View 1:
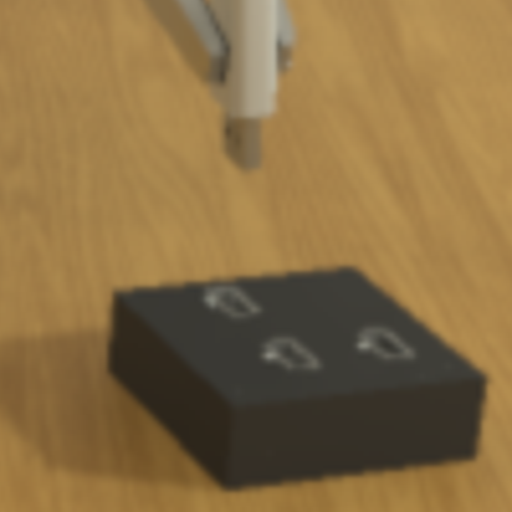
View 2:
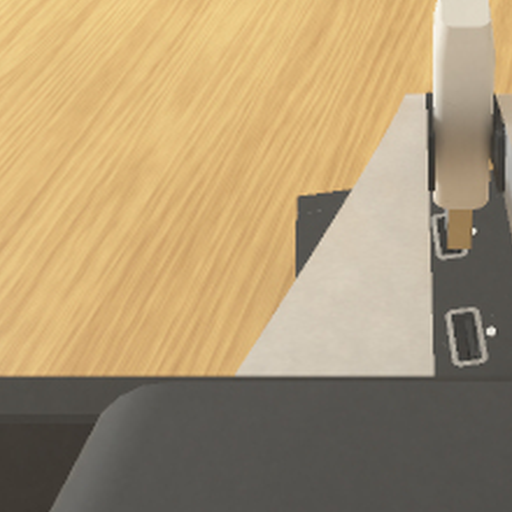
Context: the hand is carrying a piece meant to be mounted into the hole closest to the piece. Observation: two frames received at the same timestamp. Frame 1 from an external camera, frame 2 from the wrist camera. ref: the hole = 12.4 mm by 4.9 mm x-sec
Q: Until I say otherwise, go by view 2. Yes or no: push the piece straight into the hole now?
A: No. Tilt the piece's top 6° to the left, pivoting on its lower end. Turn it 5° anticlockwise, as seen from its top. Shift the piece 0.6 mm to the left. Then guide it straight in.
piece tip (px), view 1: (242, 160)
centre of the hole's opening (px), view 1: (232, 300)
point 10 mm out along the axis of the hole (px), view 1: (236, 256)
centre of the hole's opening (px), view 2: (466, 336)
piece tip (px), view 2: (458, 227)
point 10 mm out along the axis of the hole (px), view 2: (462, 302)
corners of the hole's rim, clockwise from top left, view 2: (450, 314), (473, 311), (482, 358), (458, 362)
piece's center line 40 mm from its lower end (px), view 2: (463, 49)
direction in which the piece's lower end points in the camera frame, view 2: [0.00, 0.83, 0.55]
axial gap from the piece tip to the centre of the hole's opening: 30.9 mm
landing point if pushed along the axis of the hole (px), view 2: (469, 337)
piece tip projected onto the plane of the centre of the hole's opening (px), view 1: (228, 300)
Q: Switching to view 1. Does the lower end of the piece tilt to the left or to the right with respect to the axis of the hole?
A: right
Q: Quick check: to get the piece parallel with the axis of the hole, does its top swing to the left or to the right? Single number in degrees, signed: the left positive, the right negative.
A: -5
